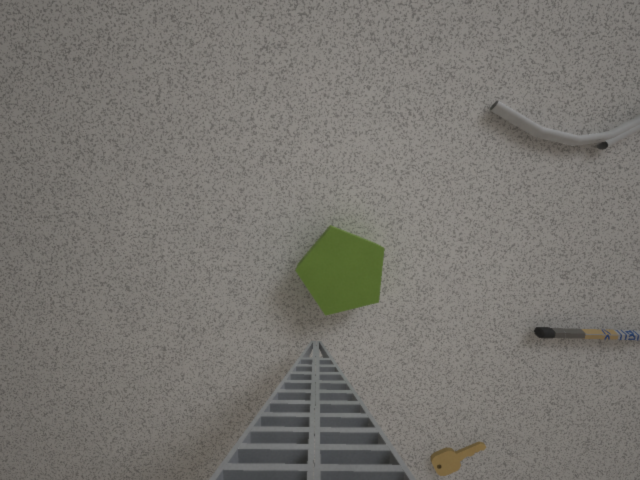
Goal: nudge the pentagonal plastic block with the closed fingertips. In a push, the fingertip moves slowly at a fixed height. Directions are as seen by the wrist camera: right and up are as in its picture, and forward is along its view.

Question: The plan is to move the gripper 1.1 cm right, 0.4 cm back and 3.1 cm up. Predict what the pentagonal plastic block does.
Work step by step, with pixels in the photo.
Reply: The push goes from (316, 343) to (331, 300).
In the photo, it goes mostly up.
The center of mass is at (341, 269).
The push's line passes through the center of mass.
Pushing up, through the center of mass, slides it with almost no turn.
Answer: It slides along with almost no turn.
